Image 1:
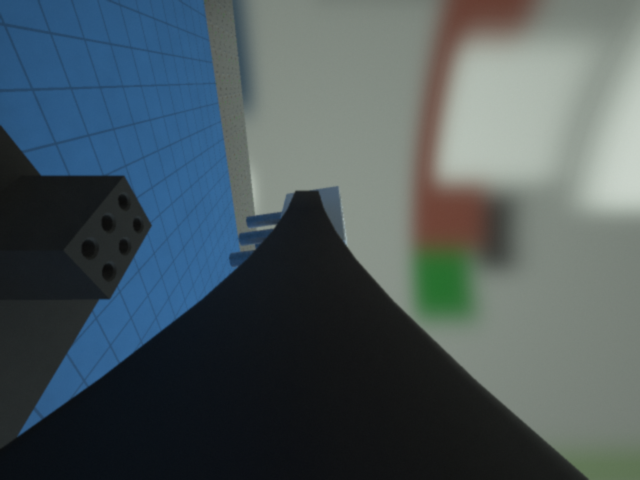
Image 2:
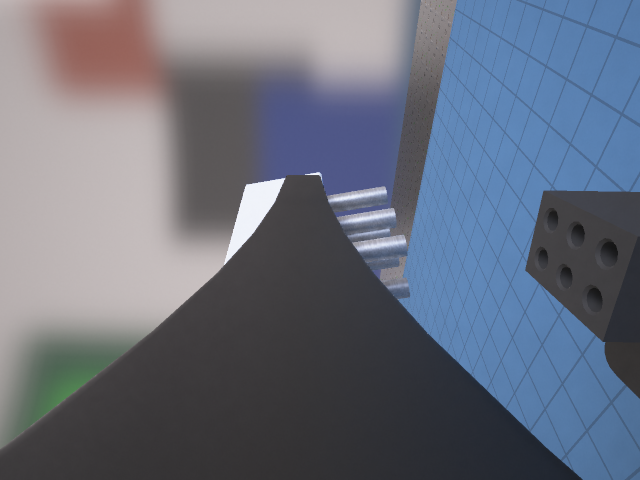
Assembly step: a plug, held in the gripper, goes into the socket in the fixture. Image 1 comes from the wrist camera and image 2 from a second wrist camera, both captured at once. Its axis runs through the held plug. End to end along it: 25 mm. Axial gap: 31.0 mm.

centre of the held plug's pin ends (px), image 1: (246, 252)
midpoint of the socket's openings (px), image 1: (117, 235)
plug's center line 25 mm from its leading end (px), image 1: (346, 239)
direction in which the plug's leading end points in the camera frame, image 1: [-0.98, 0.13, 0.12]
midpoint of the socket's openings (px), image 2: (569, 256)
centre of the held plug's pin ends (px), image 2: (396, 238)
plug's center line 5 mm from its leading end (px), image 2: (366, 242)
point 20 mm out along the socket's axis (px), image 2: (454, 254)
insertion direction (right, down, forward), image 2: [1.00, 0.02, -0.01]
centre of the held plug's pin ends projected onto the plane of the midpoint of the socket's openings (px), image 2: (583, 241)
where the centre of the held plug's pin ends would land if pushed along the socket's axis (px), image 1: (120, 252)

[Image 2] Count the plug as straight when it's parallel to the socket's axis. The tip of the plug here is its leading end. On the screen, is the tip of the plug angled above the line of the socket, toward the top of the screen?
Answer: Yes

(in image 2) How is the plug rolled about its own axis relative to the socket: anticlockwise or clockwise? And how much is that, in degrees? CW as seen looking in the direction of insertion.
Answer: clockwise, 12.0°

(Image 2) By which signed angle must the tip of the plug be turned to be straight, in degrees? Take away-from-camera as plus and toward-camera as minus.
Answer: +3.9°

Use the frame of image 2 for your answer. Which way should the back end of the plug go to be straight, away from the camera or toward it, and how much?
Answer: Toward the camera, 3.9 degrees.

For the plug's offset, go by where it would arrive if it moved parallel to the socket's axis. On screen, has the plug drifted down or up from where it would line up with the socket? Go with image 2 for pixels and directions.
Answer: Up

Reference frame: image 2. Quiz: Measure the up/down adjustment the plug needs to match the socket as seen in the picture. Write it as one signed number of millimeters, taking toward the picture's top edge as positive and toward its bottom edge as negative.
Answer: -3 mm

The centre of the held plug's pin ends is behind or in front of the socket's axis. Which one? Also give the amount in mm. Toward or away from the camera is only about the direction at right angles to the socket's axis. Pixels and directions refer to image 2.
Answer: in front, 4 mm

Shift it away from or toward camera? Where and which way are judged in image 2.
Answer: Away

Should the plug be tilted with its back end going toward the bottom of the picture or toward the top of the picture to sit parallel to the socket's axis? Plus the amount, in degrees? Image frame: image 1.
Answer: down, 7.2°
